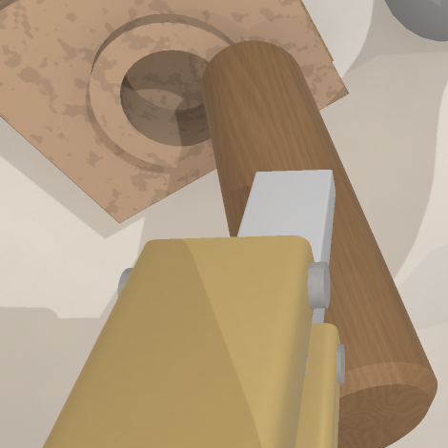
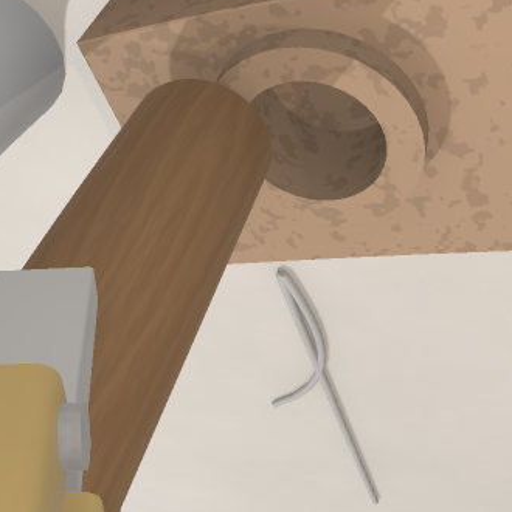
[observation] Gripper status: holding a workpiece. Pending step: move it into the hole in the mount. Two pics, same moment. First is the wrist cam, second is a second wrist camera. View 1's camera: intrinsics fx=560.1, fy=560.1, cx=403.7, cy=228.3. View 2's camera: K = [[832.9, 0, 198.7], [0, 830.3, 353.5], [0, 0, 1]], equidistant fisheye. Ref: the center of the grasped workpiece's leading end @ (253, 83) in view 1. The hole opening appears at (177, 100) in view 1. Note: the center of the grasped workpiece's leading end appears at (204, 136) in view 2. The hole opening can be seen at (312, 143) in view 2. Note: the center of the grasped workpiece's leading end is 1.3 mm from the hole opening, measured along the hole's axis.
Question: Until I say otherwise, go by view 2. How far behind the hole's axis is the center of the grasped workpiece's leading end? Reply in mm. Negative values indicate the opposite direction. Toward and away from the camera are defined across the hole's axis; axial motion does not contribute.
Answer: 6.4
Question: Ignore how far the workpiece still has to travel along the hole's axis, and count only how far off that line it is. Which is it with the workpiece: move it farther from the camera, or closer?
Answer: Move it closer to the camera, 6.4 mm.
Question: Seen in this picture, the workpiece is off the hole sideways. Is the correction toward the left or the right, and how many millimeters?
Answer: Toward the right, 17.2 mm
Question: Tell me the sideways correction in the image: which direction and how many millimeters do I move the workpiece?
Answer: Right, 17.2 mm
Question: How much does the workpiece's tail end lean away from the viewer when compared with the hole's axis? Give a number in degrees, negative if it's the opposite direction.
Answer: -6
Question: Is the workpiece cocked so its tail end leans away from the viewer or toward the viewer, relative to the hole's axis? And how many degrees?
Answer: Toward, 6°
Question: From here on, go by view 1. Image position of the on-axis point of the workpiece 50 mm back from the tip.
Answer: (295, 219)
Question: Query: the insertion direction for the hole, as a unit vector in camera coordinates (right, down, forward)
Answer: [-0.33, -0.60, 0.73]
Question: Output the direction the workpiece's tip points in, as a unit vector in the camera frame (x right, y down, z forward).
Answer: [-0.34, -0.68, 0.65]
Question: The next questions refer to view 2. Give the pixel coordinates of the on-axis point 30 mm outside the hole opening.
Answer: (269, 271)
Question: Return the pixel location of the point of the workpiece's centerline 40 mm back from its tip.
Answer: (118, 288)
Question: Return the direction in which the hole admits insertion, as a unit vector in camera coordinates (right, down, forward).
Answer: [0.29, -0.77, 0.56]
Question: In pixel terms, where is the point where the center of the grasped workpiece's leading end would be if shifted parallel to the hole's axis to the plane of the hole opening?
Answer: (206, 132)
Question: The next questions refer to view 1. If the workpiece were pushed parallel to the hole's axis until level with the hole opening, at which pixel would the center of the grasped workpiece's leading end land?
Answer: (252, 81)
